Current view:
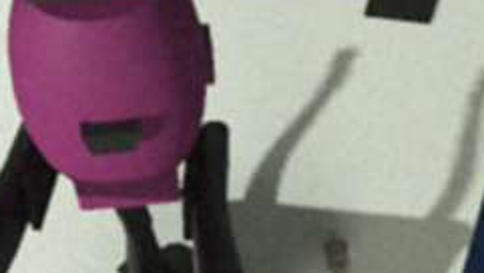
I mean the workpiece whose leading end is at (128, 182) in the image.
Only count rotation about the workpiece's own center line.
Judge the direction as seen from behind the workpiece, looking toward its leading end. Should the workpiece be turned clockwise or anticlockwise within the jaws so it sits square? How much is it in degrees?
clockwise, 10°
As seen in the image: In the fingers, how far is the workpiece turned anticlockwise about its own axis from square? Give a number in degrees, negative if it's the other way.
10
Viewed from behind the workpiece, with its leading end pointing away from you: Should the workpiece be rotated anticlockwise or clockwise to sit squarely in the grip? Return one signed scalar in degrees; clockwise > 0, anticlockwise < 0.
10
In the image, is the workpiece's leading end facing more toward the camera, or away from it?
away
